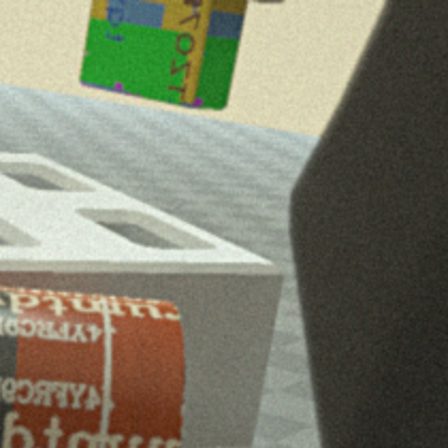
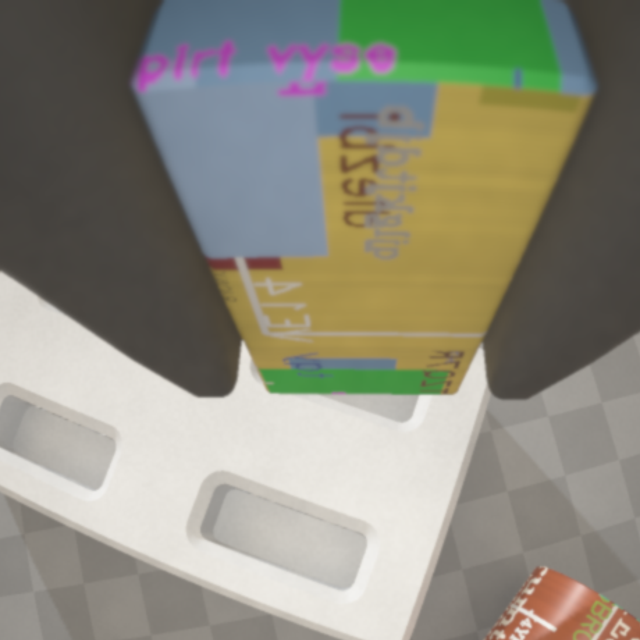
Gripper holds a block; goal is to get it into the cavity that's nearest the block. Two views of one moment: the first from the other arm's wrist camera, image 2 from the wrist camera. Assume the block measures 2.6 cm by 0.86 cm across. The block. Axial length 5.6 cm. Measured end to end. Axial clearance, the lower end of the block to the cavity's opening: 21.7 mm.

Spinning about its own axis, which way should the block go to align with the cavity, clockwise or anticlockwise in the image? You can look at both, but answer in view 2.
It should go clockwise.

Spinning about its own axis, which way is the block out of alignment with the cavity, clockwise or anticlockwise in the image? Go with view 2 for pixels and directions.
It's out anticlockwise.

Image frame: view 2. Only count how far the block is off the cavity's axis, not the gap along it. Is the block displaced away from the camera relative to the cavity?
No

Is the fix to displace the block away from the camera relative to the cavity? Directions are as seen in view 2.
Yes

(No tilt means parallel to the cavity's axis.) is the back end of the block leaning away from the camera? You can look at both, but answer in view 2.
yes

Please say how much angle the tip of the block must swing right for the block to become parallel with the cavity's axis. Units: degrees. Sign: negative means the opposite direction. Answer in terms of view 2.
1

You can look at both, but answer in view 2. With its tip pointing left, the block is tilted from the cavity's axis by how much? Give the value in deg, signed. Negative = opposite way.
1
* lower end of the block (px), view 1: (149, 98)
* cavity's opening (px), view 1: (142, 228)
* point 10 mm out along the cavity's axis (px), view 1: (151, 167)
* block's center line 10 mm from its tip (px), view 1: (161, 32)
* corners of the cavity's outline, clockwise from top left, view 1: (81, 210), (134, 211), (209, 247), (150, 246)
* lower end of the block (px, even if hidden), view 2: (362, 366)
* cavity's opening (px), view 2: (342, 369)
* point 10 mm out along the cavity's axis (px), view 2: (340, 350)
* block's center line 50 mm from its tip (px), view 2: (364, 95)
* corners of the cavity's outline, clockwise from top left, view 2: (279, 318), (428, 368), (410, 423), (257, 371)
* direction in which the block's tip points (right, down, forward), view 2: [-0.01, 0.29, 0.96]
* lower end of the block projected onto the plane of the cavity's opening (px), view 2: (362, 404)
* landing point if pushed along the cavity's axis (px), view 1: (130, 234)
